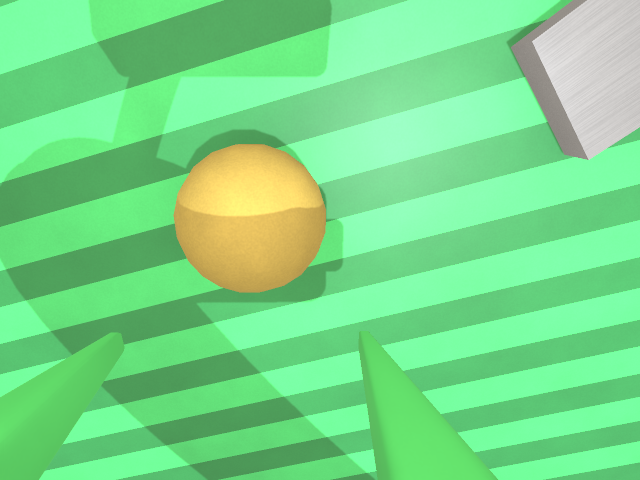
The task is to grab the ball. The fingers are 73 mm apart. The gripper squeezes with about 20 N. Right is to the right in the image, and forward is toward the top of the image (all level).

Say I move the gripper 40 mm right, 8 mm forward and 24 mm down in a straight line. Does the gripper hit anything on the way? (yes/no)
yes
